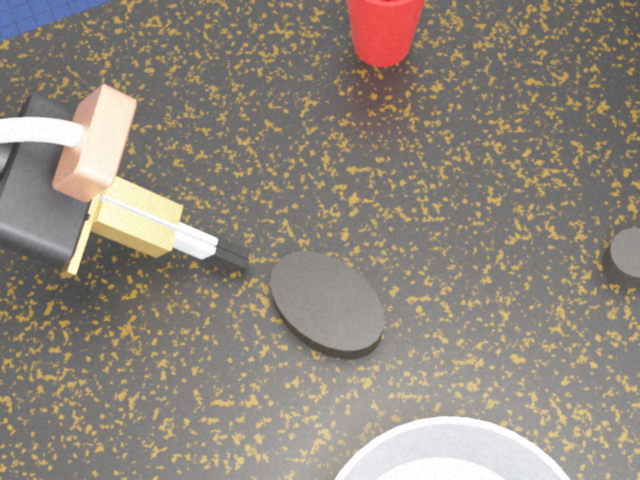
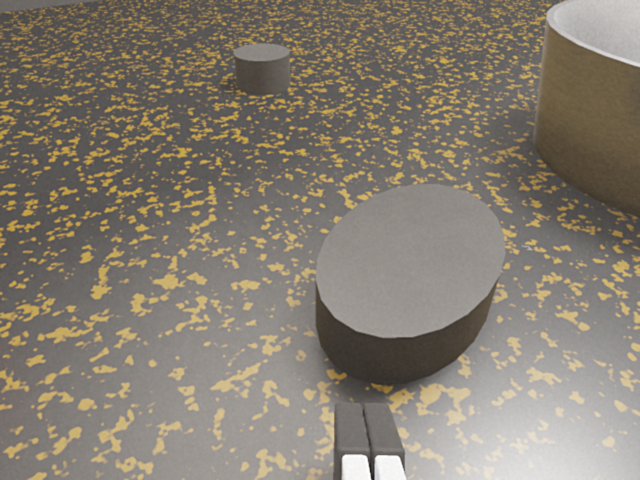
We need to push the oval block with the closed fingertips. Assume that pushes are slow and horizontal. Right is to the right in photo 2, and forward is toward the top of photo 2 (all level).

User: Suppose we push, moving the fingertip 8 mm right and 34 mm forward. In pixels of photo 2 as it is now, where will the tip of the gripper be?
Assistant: (380, 340)

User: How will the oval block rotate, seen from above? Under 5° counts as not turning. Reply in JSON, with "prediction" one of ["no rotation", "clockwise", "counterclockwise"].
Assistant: {"prediction": "no rotation"}
